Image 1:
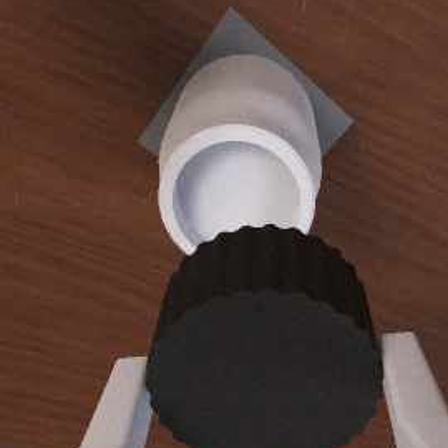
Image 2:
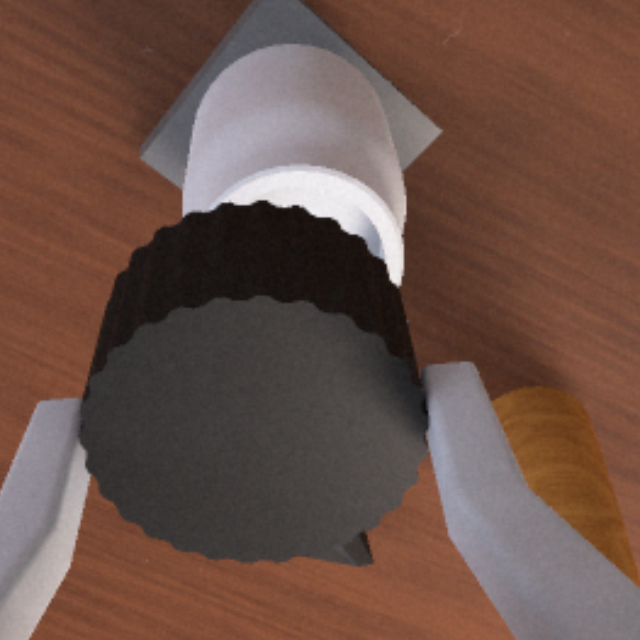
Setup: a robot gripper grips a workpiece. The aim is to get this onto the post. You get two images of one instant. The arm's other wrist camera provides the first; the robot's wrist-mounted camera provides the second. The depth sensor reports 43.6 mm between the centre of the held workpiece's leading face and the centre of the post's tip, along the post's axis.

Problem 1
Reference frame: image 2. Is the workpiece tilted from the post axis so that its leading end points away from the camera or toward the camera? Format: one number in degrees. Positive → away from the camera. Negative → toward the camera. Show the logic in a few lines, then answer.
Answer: If it were straight, the workpiece would be seen about 34° from end-on
It's seen about 34° from end-on
Its back end leans 34 - 34 = 0°
Answer: 0
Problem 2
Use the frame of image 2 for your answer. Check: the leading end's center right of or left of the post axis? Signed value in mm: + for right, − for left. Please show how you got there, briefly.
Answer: Leading end at (255, 339), post at (297, 269)
Gap along the axis ≈ 43.6 mm
Pushed straight on, it lands at (256, 223)
Its miss has a component of 39.1 px left
Scale that way ≈ 4.61 px/mm
Offset = 39.1 / 4.61 = 8.5 mm
Answer: -8.5
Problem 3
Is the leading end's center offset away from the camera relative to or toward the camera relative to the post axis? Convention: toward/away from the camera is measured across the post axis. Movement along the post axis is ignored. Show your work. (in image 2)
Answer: Image 2: leading end at (255, 339), post at (297, 269)
Image 1: leading end at (265, 318), post at (236, 206)
Let g be the gap along the axis, d the offset away from image 2's camera, and s the offset to the right in image 2
s ≈ -8.5 mm
In image 2 it looks 11.6 mm out along the axis: 0.5 g + 0.87 d + 0.04 s = 11.6
In image 1 it looks 26.8 mm out along the axis: 0.41 g - 0.9 d + 0.15 s = 26.8
Solving: g = 43.6 mm, d = -11.3 mm
Answer: Toward
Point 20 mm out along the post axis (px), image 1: (233, 236)
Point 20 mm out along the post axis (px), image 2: (299, 318)
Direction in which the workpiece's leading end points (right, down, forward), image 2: [0.01, -0.63, 0.78]
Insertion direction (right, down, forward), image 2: [0.01, -0.63, 0.78]
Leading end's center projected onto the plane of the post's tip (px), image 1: (266, 239)
